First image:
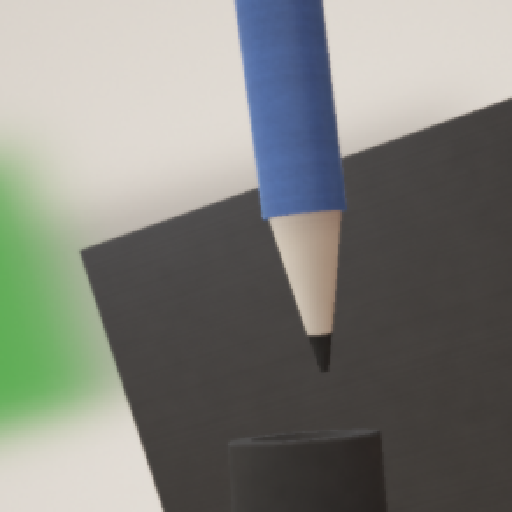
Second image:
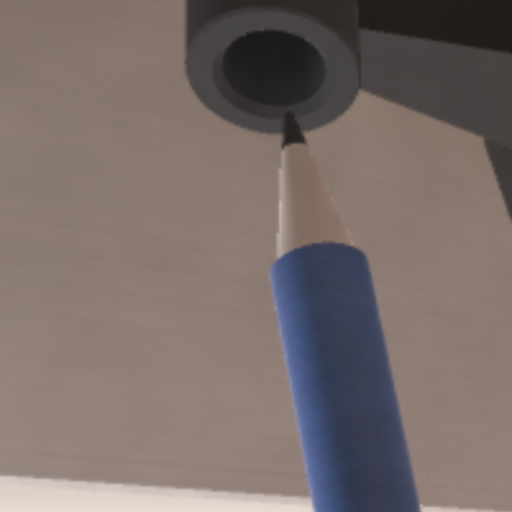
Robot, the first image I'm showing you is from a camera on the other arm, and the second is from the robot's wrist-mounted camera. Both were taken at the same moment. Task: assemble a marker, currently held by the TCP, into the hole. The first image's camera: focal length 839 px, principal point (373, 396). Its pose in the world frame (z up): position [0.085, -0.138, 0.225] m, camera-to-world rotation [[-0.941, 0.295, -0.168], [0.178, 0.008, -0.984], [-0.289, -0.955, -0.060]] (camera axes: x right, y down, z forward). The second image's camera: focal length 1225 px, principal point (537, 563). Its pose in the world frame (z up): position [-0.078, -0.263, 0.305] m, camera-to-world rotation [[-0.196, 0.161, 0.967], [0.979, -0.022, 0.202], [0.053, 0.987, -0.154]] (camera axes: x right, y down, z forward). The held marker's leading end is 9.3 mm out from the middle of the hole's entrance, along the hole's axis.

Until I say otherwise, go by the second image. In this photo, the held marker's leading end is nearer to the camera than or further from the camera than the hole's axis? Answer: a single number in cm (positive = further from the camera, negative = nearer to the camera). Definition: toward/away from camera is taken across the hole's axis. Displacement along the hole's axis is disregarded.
-0.34

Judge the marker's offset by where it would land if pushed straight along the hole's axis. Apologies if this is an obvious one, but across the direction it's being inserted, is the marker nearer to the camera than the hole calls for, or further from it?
nearer

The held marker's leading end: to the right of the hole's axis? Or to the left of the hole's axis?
Right

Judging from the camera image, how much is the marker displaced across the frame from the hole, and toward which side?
1.7 mm toward the right

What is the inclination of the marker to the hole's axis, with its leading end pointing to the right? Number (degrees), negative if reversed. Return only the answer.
-8

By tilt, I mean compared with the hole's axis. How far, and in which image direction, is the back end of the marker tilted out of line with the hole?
8° to the right

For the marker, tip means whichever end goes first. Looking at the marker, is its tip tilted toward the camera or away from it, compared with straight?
toward

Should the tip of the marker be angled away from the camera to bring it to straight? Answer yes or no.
yes
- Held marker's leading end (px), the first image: (324, 371)
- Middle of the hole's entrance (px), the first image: (304, 435)
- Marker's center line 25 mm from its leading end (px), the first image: (303, 199)
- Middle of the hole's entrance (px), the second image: (274, 76)
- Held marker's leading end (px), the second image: (288, 114)
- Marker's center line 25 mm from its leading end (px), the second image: (322, 286)
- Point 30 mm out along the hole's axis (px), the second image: (278, 265)
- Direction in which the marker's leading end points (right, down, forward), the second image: [-0.22, -0.94, 0.27]
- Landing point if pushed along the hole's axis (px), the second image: (287, 58)
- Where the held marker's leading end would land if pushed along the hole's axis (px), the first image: (329, 434)
